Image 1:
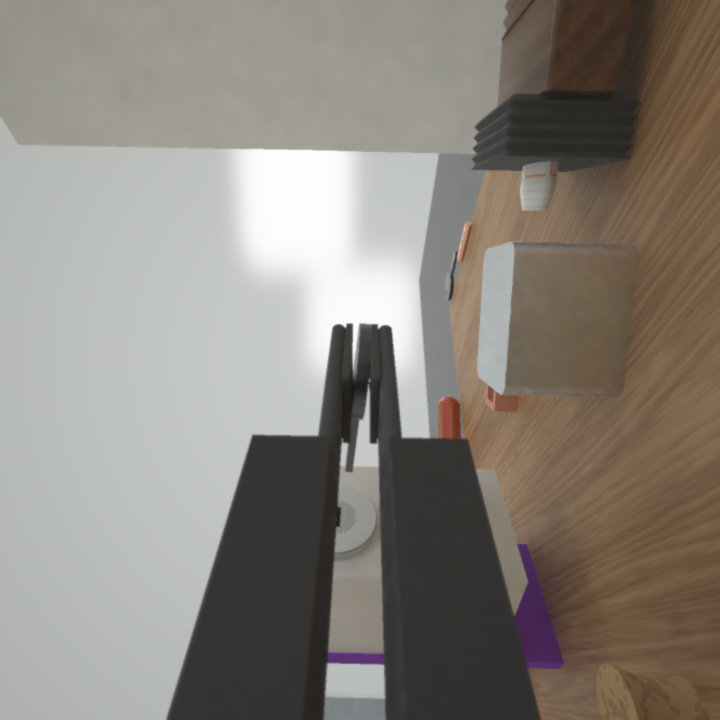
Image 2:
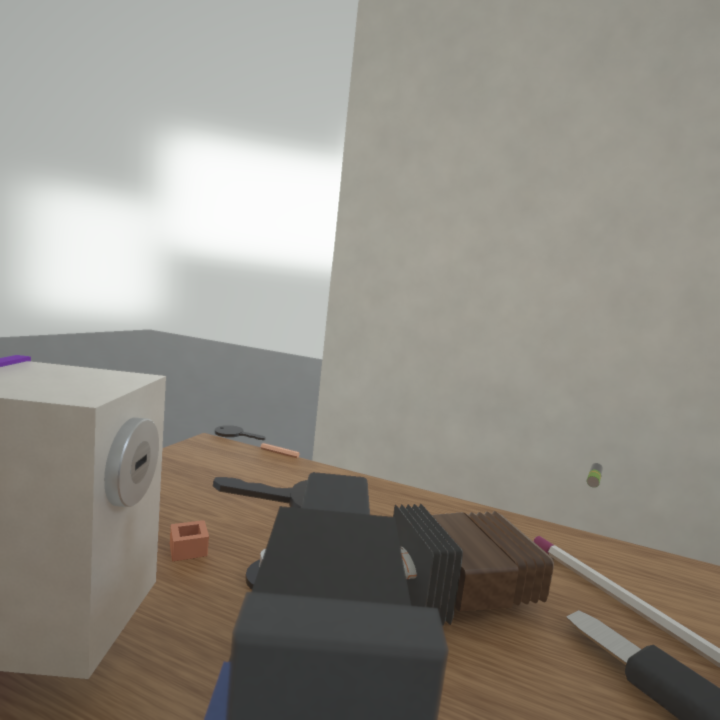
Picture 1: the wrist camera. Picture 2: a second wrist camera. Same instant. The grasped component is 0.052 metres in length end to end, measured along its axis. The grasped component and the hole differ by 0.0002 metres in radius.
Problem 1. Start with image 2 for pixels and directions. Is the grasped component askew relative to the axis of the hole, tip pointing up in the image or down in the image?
Up

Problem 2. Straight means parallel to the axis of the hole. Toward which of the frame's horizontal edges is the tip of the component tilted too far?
Toward the top edge
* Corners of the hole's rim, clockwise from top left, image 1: [333, 506], [341, 507], [339, 526], [331, 526]
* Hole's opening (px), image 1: [336, 516]
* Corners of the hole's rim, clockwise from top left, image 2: [135, 462], [146, 453], [146, 461], [134, 471]
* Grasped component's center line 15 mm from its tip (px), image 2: [259, 489]
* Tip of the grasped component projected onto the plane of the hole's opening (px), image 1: [348, 517]

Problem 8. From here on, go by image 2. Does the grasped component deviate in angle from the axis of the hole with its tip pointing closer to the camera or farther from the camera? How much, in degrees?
3° closer

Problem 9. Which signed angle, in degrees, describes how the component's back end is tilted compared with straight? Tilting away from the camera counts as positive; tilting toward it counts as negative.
+3°
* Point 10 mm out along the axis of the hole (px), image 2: [171, 465]

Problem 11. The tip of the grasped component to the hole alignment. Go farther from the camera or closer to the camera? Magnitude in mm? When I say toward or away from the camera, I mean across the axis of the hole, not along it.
1.7 mm closer

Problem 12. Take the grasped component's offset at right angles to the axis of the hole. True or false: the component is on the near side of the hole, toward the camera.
False
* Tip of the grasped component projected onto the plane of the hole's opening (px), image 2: [140, 474]

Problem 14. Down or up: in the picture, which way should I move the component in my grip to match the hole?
up

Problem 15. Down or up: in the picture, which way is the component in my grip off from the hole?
down
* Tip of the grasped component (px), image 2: [213, 481]
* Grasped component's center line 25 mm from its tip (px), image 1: [356, 408]
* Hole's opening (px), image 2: [141, 462]
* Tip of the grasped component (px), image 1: [348, 469]

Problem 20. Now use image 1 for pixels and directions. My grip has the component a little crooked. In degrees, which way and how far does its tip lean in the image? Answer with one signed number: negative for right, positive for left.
5°

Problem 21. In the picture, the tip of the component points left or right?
left

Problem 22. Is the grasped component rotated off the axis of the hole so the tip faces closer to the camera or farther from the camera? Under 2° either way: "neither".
neither
